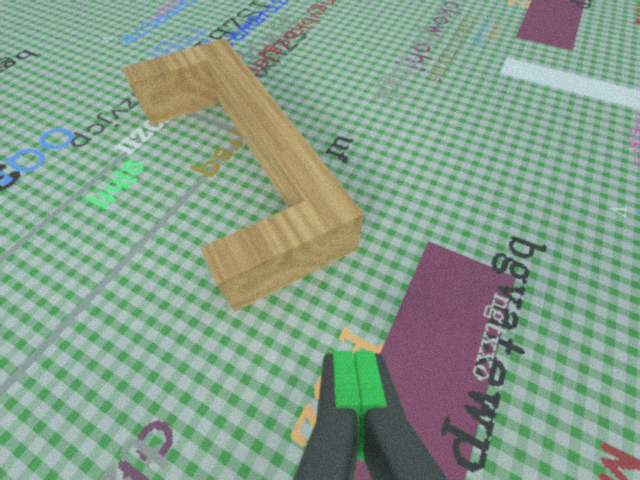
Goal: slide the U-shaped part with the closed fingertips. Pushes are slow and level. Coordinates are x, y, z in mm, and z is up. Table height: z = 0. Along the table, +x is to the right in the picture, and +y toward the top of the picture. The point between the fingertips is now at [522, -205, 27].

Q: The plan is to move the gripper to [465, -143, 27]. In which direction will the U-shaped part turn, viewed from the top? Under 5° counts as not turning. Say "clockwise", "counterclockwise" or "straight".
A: clockwise

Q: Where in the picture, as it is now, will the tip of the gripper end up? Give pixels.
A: [218, 227]

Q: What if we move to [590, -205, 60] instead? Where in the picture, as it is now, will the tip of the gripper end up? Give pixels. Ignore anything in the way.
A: [622, 352]

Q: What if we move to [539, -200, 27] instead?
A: [399, 360]

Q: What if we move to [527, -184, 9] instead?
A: [360, 330]

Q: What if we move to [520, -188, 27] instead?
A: [343, 327]

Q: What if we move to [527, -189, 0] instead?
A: [357, 348]

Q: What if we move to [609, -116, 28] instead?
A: [524, 177]
